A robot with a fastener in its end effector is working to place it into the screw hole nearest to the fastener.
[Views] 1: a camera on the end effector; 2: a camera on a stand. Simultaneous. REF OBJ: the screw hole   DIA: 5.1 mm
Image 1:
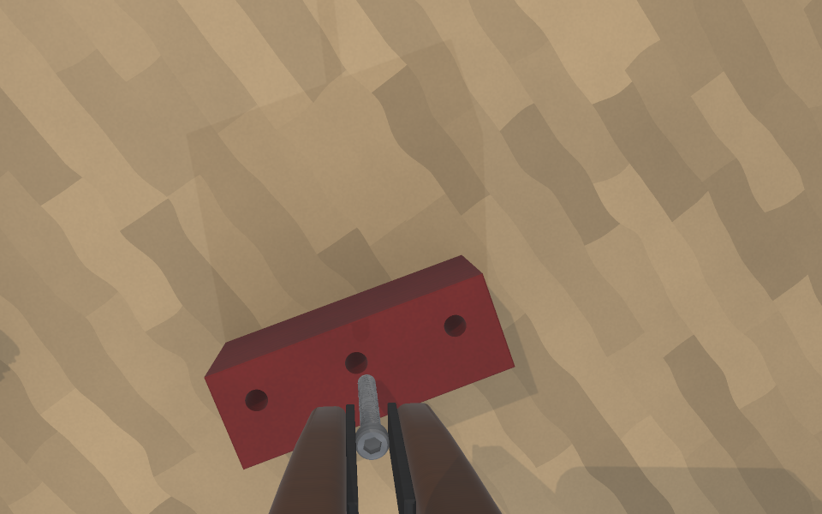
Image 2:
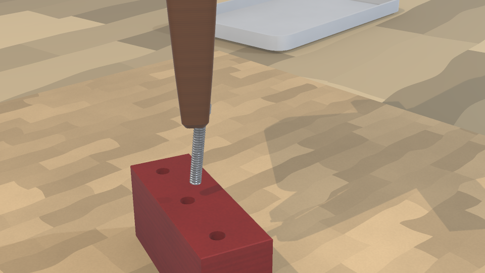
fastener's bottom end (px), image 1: (366, 382)
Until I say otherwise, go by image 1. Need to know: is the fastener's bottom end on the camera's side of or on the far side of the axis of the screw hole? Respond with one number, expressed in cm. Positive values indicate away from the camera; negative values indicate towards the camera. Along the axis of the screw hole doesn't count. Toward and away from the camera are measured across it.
0.3
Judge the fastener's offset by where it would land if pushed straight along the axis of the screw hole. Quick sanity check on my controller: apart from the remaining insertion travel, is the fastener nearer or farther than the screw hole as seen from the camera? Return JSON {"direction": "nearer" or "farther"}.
{"direction": "farther"}
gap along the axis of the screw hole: 0.5 cm
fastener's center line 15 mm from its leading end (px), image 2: (198, 140)
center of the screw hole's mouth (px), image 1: (356, 362)
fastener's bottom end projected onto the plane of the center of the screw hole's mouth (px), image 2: (195, 196)
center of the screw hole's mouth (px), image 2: (187, 200)
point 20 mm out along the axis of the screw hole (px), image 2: (185, 145)
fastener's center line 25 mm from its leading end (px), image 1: (371, 437)
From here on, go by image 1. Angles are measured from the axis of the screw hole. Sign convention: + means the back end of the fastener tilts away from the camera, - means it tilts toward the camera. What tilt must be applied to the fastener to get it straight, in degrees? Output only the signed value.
-6
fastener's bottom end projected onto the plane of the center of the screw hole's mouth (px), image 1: (365, 374)
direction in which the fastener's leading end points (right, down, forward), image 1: [-0.10, -0.24, 0.96]
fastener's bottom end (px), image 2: (195, 182)
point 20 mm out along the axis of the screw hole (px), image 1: (358, 392)
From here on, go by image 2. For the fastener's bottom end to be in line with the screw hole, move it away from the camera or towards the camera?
towards
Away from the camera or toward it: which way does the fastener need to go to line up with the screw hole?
toward
